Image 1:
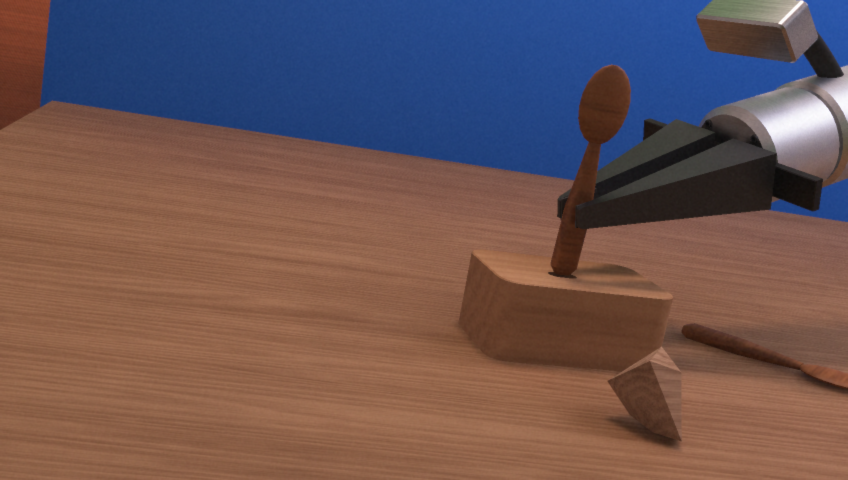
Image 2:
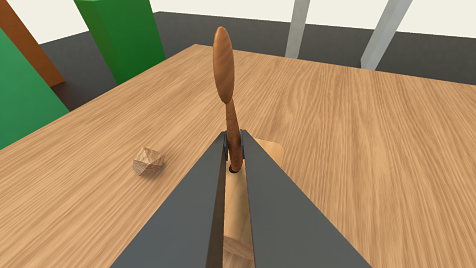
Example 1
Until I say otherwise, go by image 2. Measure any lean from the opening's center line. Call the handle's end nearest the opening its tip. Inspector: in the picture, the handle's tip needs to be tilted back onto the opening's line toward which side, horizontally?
Left
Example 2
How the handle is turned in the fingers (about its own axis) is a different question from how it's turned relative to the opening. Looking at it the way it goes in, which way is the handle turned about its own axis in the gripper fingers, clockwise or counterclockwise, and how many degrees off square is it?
19.4° clockwise
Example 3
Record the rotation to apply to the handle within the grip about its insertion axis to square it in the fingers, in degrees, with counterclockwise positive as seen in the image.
+19.4°
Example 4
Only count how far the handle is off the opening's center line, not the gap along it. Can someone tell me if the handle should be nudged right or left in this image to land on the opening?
It should be nudged left.
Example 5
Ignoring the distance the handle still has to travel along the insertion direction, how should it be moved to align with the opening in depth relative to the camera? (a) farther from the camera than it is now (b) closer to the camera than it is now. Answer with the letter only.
a
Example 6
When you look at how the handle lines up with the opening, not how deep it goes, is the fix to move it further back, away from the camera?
Yes
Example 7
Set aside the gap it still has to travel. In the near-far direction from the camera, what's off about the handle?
It's too near the camera.
